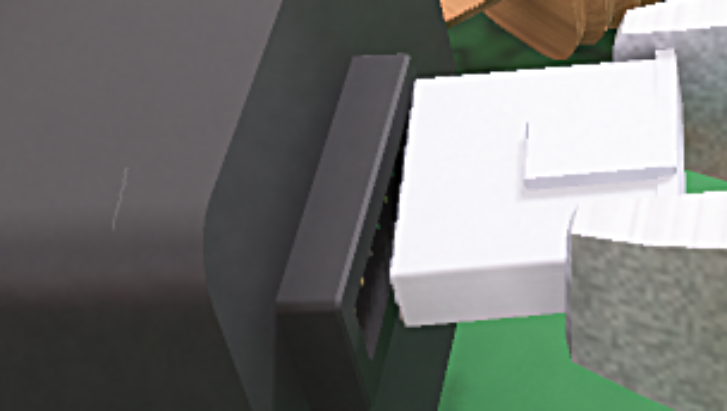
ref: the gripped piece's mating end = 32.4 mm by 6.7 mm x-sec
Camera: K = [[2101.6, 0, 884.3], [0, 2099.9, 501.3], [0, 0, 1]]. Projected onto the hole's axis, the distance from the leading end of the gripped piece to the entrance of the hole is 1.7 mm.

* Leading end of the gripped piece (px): x=409, y=198
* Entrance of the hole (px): x=392, y=225
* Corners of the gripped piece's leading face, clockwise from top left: x=414, y=77, x=427, y=130, x=403, y=330, x=388, y=276
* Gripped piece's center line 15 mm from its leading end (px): x=558, y=185
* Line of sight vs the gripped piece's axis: 79 degrees
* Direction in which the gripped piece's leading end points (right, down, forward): [-1.00, 0.09, -0.02]
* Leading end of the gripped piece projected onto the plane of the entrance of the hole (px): x=392, y=199
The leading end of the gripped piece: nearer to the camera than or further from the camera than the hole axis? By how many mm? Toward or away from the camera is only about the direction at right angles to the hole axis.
0.5 mm further
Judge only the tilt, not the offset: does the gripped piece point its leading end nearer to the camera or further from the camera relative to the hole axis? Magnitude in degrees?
4 degrees nearer
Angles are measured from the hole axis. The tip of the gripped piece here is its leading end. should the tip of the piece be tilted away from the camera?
yes
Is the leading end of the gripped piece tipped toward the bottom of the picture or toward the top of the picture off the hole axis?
Down
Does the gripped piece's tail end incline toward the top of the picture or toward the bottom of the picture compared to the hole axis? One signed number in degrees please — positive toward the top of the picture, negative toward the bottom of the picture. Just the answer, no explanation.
3
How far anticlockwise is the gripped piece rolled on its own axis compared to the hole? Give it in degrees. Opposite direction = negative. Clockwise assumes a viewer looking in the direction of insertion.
-1
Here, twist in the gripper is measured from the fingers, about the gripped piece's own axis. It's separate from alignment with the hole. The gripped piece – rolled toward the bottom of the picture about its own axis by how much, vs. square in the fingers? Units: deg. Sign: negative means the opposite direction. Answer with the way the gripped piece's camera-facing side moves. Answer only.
7
